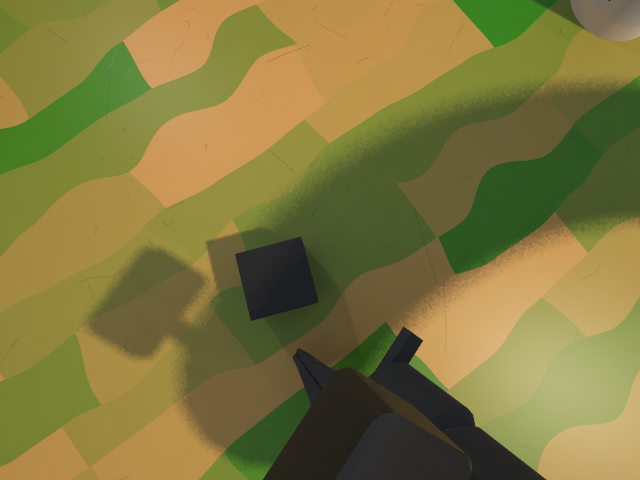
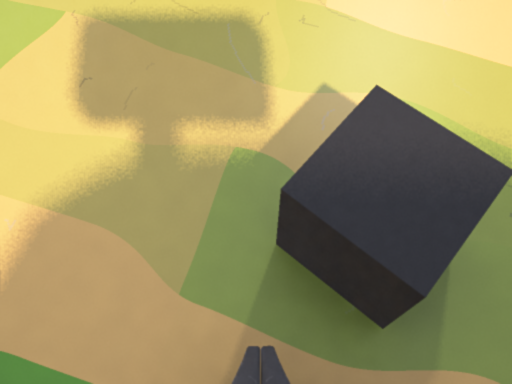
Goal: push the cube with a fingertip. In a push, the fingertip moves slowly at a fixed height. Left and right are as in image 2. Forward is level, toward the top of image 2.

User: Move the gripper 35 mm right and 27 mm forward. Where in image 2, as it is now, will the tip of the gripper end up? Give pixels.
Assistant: (383, 261)

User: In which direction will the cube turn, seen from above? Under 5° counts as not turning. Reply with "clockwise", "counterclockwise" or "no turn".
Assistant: counterclockwise

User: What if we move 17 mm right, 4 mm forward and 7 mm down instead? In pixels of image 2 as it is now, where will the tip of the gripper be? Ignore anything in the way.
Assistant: (323, 353)
